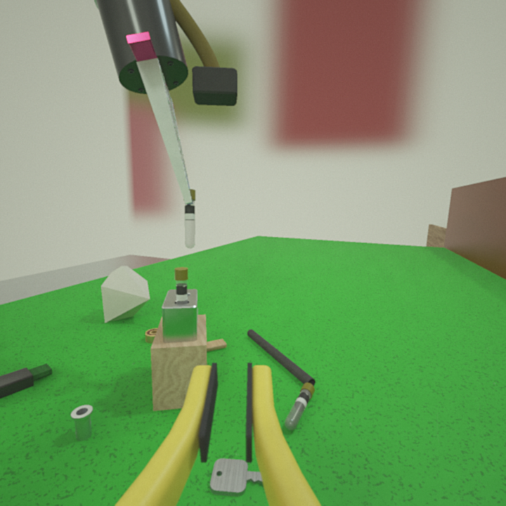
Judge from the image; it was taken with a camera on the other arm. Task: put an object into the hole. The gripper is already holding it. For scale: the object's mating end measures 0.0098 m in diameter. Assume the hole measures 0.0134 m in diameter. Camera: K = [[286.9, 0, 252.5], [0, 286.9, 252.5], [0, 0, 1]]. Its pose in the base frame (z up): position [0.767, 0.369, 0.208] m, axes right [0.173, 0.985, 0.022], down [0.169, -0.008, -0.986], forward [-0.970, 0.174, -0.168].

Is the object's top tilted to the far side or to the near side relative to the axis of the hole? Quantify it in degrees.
far side, 11 degrees
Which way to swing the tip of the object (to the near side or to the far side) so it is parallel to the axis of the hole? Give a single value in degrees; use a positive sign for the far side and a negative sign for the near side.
11
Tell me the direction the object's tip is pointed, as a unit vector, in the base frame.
[0.19, 0.00, -0.98]
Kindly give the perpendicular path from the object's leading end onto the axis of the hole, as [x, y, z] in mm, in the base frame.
[-0.7, -7.1, 0.0]
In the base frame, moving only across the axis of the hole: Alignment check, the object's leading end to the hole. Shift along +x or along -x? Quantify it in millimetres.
Can't tell exactly from this view: probably between 3.0 mm -x and 11.0 mm +x. I'd look again from closer, or from another side.
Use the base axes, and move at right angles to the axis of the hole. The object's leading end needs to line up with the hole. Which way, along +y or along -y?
-y
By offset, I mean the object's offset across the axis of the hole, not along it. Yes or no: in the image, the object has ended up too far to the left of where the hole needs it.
No
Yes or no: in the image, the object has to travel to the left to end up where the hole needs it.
Yes
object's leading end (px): (190, 248)
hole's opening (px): (183, 294)
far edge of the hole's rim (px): (183, 292)
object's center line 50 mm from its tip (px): (189, 196)
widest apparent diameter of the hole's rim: 14 px
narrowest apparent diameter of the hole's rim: 4 px
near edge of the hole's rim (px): (183, 296)
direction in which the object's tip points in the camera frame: [0.01, 1.00, -0.02]
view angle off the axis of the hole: 72 degrees
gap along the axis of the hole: 46.5 mm
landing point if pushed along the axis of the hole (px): (190, 294)
